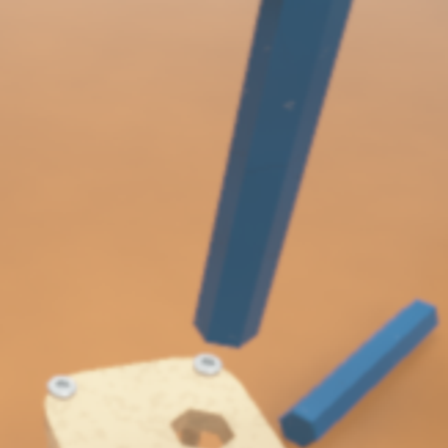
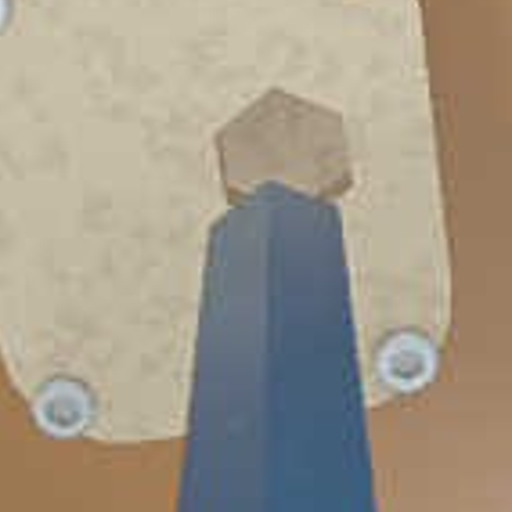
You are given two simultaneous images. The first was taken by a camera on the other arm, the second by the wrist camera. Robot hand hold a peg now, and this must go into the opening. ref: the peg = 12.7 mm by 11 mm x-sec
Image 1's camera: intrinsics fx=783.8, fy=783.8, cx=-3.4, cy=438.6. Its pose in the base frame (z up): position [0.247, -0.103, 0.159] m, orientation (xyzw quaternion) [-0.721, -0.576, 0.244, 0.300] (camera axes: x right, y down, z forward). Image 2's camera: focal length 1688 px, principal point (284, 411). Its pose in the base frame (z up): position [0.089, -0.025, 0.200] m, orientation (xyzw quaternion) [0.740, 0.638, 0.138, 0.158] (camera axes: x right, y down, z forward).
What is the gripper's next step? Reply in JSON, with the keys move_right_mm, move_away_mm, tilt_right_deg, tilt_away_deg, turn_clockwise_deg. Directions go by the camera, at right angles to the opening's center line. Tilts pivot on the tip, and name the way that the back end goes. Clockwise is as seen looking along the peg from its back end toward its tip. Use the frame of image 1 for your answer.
{"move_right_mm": 0.3, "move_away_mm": 0.3, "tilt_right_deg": 0, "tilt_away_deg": 0, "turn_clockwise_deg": 0}
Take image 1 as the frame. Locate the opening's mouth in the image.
(202, 429)
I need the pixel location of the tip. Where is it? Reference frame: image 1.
(224, 331)
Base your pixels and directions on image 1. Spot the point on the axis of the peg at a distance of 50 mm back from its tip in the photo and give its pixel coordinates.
(290, 64)
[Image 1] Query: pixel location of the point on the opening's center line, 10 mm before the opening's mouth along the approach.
(210, 395)
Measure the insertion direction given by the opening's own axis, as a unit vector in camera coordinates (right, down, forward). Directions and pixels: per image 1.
[0.01, 0.71, 0.70]
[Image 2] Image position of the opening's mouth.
(284, 159)
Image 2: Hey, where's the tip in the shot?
(279, 249)
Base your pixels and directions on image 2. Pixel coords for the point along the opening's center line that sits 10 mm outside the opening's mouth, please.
(284, 189)
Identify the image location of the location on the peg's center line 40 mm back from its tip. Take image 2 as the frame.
(281, 457)
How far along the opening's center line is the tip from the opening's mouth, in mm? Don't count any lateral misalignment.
27 mm
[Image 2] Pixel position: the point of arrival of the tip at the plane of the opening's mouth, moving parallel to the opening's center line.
(279, 161)
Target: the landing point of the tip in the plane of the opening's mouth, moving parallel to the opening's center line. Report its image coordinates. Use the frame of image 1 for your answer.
(200, 430)
